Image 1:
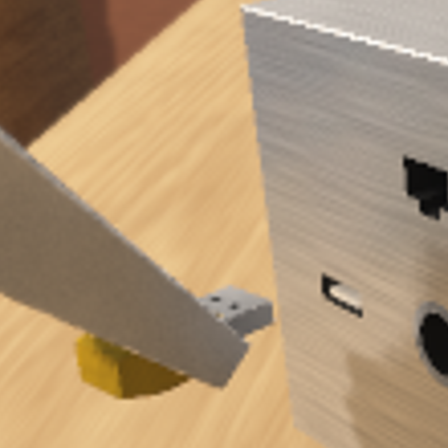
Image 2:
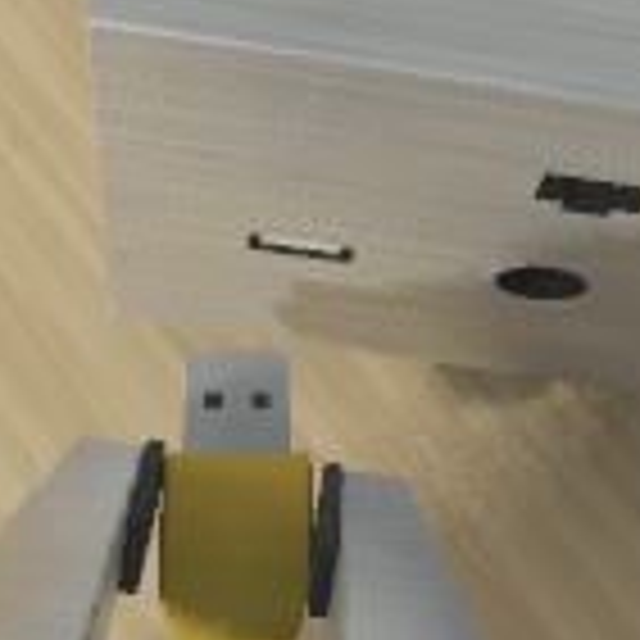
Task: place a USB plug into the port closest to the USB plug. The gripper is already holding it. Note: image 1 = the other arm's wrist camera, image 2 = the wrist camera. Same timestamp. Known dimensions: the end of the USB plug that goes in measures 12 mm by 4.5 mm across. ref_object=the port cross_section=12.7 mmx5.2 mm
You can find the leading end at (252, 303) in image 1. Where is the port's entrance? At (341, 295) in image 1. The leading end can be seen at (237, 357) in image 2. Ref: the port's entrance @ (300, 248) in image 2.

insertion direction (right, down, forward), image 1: [0.82, -0.28, 0.51]

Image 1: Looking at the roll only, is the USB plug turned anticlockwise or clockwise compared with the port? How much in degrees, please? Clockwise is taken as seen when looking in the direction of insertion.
0°
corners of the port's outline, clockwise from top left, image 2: (249, 233), (355, 248), (351, 263), (247, 248)
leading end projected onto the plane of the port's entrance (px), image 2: (255, 237)

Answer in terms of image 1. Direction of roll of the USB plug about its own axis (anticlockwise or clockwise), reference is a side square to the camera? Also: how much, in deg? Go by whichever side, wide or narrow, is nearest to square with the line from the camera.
Can't tell exactly from this view: probably between 41° clockwise and 13° clockwise. I'd look again from closer, or from another side.
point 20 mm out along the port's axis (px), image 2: (278, 410)
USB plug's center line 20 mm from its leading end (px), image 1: (159, 343)
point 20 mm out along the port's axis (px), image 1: (245, 330)
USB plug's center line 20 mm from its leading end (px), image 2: (235, 533)
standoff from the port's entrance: 15.0 mm

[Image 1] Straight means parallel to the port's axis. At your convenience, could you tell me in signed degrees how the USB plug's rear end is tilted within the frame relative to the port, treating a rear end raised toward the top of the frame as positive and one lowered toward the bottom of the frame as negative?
-3°

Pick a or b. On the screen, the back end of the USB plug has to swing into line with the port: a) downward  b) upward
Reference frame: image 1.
b

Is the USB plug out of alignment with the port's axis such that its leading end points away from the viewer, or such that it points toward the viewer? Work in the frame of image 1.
away

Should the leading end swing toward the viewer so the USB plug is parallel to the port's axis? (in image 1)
yes
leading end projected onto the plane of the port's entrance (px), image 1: (323, 278)

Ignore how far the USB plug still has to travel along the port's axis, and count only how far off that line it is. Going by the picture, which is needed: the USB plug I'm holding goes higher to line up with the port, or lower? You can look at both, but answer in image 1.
lower

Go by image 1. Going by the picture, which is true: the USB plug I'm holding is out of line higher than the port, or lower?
higher

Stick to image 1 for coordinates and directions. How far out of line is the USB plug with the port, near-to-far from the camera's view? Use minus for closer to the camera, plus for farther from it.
+4.2 mm

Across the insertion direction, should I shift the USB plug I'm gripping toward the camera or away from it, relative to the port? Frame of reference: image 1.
I should shift it toward the camera.
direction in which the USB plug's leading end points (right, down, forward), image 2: [-0.03, -0.91, 0.41]
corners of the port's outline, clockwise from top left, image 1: (320, 272), (360, 291), (362, 318), (323, 298)

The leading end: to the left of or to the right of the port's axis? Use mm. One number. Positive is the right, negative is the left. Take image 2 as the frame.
-5.5

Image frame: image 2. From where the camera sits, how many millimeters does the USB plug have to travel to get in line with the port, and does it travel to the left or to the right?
5.5 mm, to the right
